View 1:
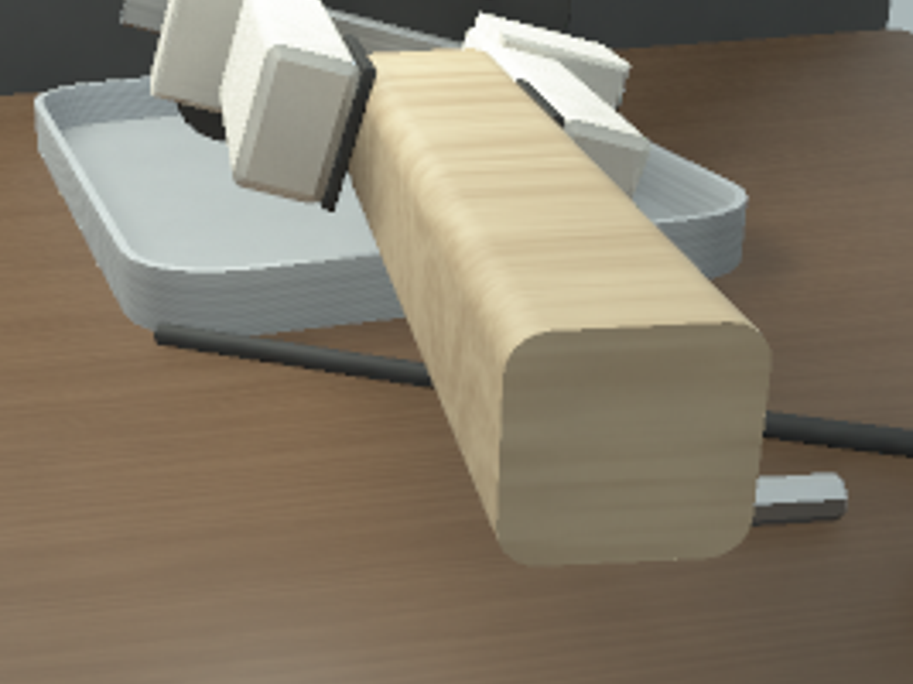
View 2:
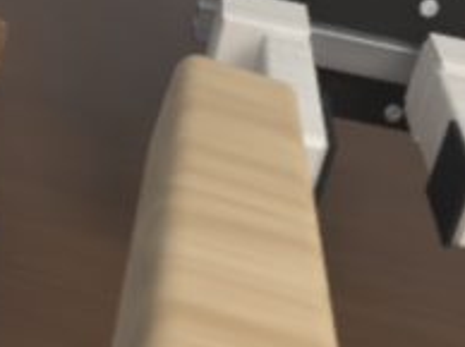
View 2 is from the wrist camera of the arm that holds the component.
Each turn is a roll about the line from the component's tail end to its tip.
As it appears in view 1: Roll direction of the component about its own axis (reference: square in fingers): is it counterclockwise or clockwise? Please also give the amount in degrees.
counterclockwise, 17 deg
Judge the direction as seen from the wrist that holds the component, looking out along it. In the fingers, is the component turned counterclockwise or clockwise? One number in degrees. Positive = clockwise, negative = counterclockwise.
+17
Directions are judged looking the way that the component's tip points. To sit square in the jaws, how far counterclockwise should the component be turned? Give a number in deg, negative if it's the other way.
+17
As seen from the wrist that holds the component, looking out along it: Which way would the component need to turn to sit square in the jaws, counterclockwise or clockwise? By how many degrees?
counterclockwise, 17 deg
